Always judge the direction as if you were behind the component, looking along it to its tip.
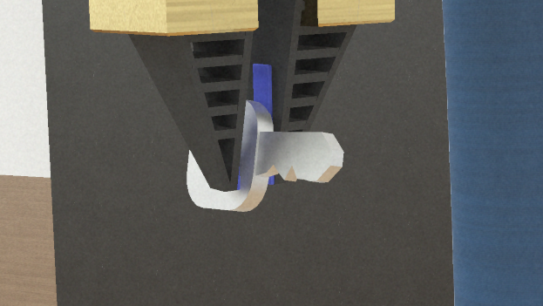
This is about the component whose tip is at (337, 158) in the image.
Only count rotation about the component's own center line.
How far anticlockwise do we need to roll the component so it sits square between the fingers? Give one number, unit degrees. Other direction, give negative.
-13

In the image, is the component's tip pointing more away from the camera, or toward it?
toward
